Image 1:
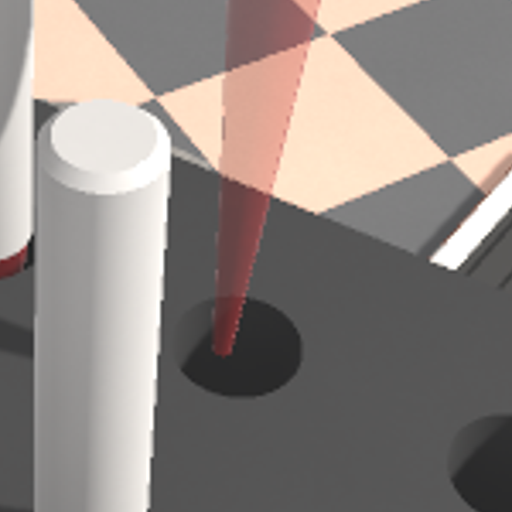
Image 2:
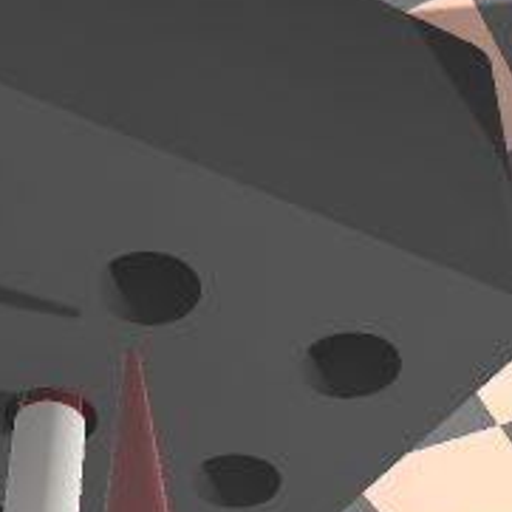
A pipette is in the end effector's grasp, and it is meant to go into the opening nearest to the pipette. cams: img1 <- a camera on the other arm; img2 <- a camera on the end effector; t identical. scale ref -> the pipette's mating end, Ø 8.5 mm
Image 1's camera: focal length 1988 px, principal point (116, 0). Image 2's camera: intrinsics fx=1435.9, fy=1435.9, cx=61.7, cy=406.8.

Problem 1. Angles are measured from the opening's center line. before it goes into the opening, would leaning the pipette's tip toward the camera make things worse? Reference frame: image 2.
no
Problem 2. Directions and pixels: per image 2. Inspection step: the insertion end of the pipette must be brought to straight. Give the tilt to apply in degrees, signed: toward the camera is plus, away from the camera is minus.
14°
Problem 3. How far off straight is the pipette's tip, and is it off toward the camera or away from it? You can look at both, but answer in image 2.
14°, away from the camera
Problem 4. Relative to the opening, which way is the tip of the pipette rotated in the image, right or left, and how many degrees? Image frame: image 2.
Left, 3 degrees
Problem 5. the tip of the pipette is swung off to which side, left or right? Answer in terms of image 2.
left
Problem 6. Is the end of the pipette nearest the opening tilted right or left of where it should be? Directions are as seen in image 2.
left
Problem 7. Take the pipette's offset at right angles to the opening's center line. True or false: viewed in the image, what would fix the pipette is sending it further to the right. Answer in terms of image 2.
True
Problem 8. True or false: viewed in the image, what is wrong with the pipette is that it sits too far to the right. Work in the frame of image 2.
False
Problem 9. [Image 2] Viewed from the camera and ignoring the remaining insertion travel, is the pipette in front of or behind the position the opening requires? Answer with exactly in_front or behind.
behind
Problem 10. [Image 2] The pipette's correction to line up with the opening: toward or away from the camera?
Toward
